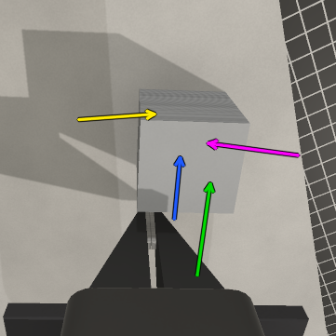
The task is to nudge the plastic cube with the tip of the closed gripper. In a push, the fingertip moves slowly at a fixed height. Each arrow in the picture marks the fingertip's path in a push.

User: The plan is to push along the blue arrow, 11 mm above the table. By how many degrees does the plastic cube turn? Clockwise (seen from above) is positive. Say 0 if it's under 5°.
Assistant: 0
